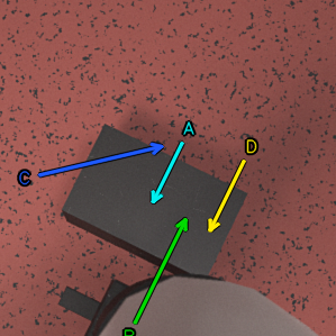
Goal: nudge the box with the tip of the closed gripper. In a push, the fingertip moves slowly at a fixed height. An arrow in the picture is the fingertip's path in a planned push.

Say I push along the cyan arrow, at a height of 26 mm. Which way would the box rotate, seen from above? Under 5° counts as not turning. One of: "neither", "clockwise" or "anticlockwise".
neither
